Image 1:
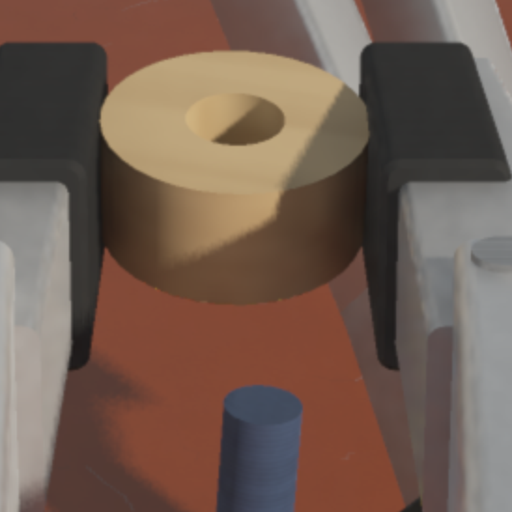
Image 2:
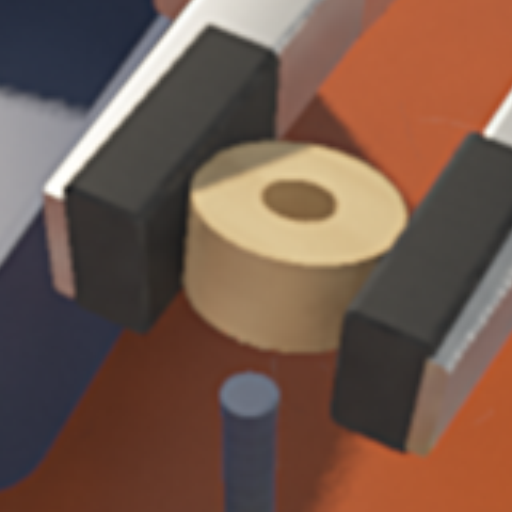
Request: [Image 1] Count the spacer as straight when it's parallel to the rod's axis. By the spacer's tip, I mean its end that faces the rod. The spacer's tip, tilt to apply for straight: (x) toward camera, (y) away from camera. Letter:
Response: x

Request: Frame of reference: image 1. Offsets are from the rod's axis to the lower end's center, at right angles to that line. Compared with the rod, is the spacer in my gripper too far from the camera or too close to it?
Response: It's too close to the camera.

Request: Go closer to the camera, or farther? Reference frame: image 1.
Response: Farther.

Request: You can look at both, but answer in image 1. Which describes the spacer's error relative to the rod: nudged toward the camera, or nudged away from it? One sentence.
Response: It's nudged toward the camera.

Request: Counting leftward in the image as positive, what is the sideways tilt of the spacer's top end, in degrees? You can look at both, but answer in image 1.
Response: 2°

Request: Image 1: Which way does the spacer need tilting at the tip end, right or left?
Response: Left

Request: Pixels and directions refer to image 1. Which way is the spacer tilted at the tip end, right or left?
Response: Right

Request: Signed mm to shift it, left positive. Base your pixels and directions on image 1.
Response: -3 mm

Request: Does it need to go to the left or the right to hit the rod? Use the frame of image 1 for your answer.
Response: right

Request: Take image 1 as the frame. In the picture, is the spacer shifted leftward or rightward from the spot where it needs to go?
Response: It's shifted leftward.
